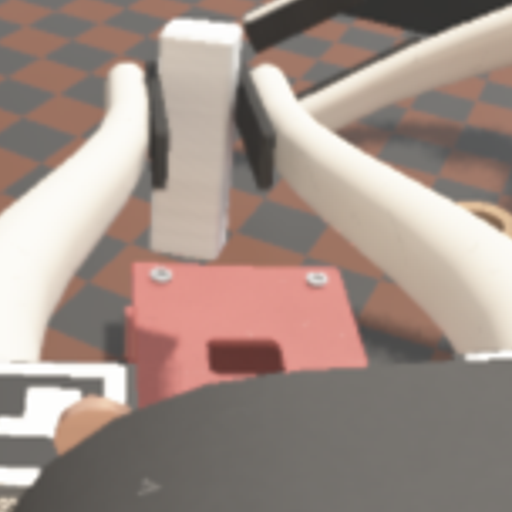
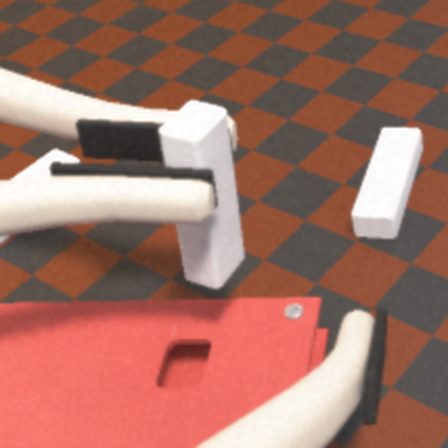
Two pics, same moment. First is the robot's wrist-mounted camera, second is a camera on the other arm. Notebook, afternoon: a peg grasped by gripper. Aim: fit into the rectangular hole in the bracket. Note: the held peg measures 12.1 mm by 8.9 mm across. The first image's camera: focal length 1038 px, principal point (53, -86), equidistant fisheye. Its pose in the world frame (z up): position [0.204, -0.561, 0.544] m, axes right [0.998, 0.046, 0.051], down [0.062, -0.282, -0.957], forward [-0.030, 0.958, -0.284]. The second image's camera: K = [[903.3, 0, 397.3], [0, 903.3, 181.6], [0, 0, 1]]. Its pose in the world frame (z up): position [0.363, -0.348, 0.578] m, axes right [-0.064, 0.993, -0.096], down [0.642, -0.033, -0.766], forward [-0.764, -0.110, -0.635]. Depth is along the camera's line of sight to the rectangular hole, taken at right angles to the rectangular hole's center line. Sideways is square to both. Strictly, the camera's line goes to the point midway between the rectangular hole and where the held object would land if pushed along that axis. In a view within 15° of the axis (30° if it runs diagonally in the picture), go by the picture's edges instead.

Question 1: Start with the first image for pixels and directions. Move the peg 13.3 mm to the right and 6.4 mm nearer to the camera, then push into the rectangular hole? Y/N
No. Tilt the peg's upper end 3° to the right and 6° nearer to the camera, pivoting on its tip. Twist it 18° anticlockwise, as seen from its upper end. Then make that move, and push it straight in.
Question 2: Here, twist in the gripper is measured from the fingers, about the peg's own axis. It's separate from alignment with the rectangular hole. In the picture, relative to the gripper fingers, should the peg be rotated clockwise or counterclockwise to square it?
It should be rotated counterclockwise.
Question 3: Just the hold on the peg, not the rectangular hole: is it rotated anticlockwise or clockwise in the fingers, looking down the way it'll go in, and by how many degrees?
Clockwise, 18°
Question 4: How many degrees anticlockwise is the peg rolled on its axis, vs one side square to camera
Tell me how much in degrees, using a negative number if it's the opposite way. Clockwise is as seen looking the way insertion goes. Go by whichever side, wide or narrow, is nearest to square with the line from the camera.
-12
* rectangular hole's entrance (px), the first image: (245, 356)
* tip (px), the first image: (187, 246)
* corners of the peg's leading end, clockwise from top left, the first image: (163, 232), (222, 241), (212, 261), (152, 251)
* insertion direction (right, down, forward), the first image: [-0.05, 0.96, 0.28]
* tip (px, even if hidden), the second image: (215, 268)
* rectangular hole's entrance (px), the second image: (184, 363)
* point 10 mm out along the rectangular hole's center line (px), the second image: (172, 333)
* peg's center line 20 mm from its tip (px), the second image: (205, 198)
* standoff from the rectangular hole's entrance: 17.7 mm
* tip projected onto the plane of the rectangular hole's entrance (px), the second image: (232, 322)
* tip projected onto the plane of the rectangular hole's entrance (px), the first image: (176, 324)
